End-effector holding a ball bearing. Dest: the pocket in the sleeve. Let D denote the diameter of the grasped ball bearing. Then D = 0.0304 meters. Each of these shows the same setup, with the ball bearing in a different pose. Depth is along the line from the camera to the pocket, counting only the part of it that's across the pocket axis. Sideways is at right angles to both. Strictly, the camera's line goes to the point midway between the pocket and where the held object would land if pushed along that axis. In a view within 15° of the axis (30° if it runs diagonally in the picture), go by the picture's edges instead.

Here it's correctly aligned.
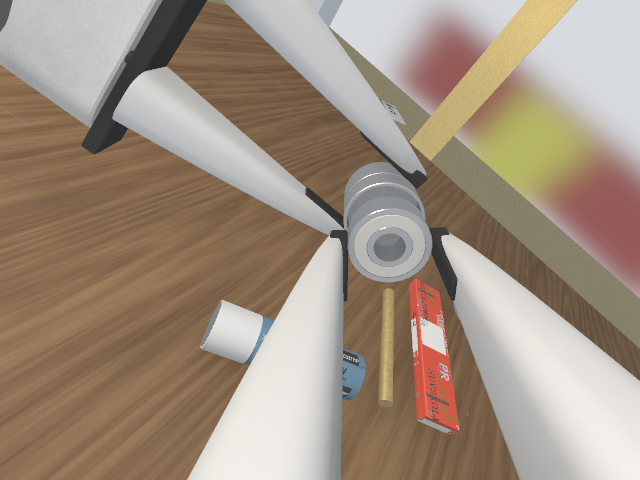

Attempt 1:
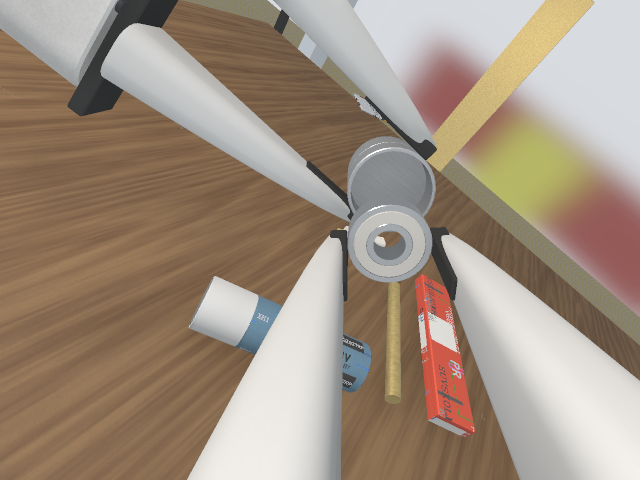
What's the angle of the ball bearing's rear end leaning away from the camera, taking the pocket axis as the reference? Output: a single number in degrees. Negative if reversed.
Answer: -2
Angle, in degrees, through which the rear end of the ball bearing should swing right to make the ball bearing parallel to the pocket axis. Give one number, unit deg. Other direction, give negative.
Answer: 0
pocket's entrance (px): (391, 192)
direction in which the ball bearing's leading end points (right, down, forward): [0.09, -0.36, 0.93]

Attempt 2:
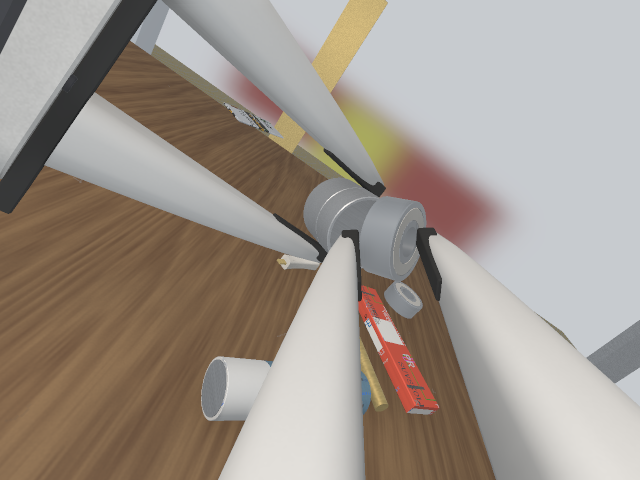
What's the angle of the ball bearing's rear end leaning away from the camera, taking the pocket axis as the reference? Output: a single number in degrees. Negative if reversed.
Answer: 23
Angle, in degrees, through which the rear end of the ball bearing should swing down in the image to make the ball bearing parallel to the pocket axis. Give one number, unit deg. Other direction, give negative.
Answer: 22
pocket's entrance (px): (363, 234)
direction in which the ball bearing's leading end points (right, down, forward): [-0.78, -0.23, 0.58]

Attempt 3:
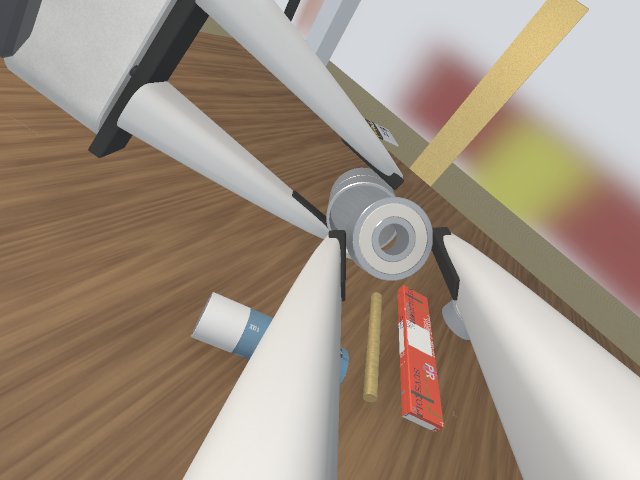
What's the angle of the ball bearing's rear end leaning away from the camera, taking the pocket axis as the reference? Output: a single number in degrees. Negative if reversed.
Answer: -14
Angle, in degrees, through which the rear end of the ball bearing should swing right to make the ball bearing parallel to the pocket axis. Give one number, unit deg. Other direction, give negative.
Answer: -16
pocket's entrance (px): (363, 219)
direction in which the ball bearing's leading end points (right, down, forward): [-0.15, -0.11, 0.98]

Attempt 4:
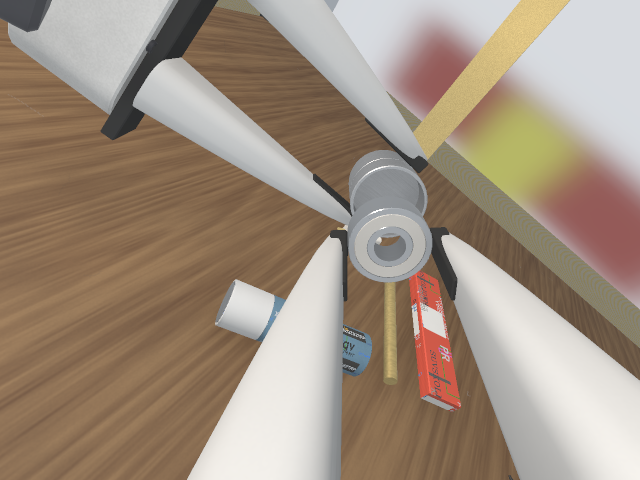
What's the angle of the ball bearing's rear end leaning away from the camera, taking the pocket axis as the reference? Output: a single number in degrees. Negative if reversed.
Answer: 0
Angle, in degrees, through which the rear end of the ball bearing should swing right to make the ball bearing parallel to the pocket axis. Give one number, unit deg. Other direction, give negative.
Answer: 0
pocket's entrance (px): (388, 203)
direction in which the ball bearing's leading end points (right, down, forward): [0.05, -0.44, 0.90]

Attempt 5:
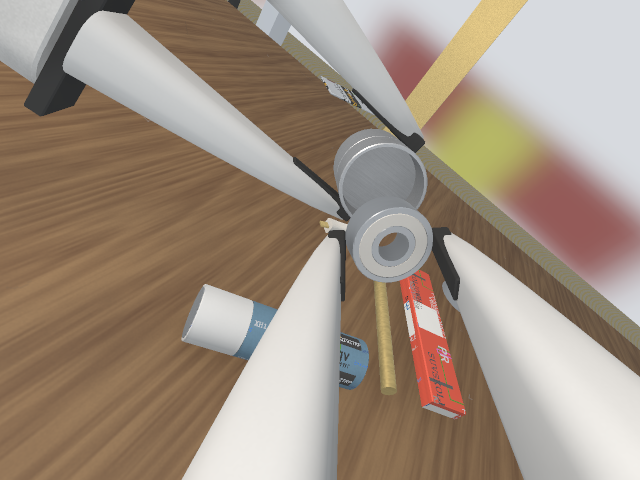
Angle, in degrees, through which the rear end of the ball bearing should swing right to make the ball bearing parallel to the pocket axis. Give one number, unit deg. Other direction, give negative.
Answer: -7
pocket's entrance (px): (383, 188)
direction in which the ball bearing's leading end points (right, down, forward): [-0.15, -0.42, 0.89]

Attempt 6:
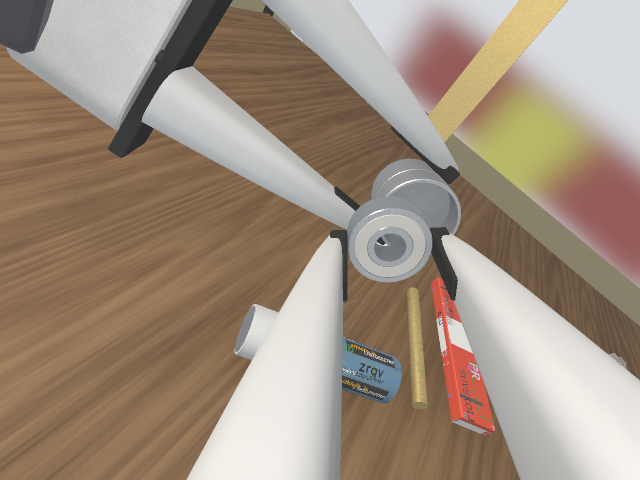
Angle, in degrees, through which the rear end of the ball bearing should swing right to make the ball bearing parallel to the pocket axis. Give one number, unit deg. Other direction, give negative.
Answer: -1
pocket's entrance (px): (418, 219)
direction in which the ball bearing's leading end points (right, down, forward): [0.03, -0.45, 0.89]

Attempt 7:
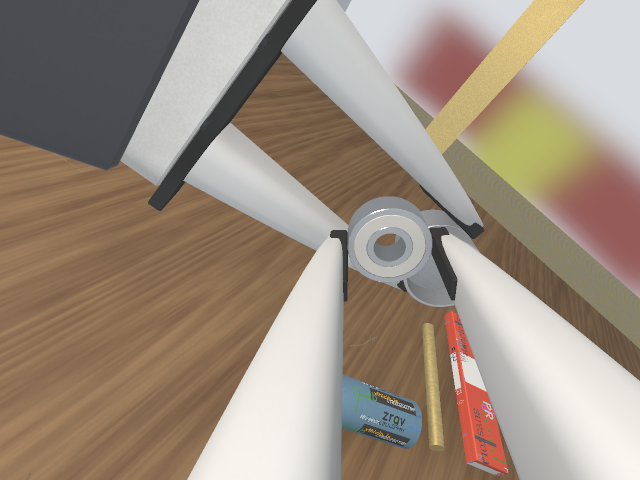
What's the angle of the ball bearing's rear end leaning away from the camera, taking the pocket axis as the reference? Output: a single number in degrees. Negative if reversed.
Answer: 0
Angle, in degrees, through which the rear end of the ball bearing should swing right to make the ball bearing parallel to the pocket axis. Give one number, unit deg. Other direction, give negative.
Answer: 0
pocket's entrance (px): (444, 275)
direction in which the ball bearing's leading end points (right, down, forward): [0.07, -0.45, 0.89]
